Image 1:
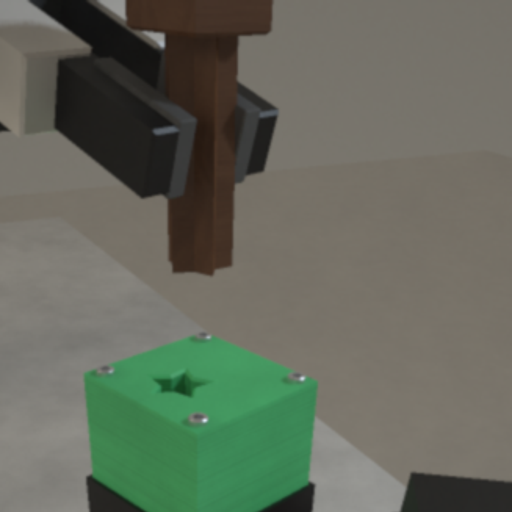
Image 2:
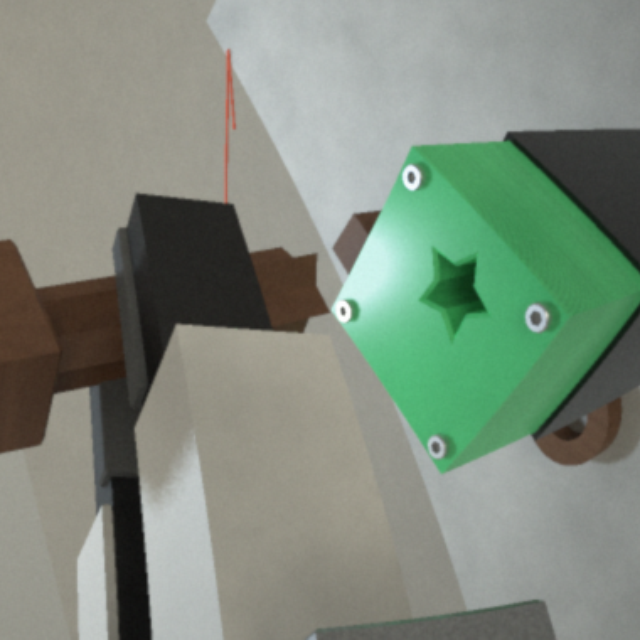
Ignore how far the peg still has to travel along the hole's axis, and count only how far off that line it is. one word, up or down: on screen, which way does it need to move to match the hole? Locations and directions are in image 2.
down

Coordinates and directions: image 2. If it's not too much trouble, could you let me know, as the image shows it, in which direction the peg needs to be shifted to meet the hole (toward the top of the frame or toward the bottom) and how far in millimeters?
Toward the bottom of the frame, 7.5 mm

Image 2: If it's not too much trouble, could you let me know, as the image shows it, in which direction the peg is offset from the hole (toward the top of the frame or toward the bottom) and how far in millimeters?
Toward the top of the frame, 7.5 mm

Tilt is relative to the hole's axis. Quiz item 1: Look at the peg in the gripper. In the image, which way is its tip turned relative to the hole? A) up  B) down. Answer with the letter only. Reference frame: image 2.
A

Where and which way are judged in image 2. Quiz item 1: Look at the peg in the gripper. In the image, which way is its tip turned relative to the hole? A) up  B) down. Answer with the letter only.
A

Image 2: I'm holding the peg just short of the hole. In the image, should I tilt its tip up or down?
Down

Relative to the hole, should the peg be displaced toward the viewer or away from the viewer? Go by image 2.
Toward the viewer

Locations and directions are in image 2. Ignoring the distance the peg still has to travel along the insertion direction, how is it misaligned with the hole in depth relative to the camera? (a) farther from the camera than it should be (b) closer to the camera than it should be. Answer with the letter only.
a
